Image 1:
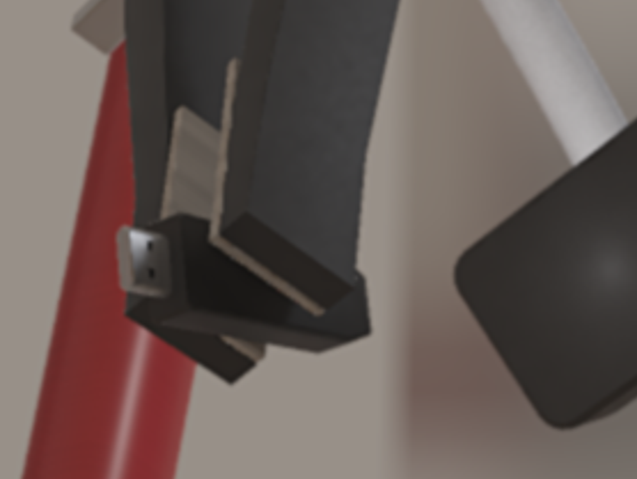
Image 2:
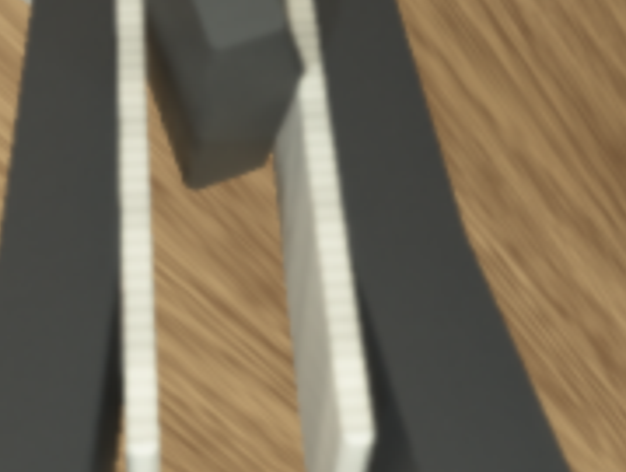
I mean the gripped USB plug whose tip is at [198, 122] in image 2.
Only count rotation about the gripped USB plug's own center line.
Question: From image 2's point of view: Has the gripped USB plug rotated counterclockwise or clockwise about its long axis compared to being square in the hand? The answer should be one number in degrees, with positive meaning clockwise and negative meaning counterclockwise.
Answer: -17
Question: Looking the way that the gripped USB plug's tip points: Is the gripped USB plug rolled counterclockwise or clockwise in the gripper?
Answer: Counterclockwise
